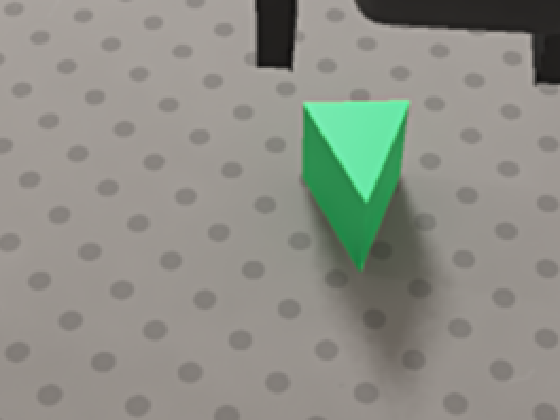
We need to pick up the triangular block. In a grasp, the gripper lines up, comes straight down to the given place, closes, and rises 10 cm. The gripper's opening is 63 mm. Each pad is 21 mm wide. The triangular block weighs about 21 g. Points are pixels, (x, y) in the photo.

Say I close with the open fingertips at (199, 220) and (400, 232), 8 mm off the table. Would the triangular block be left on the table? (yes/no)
no
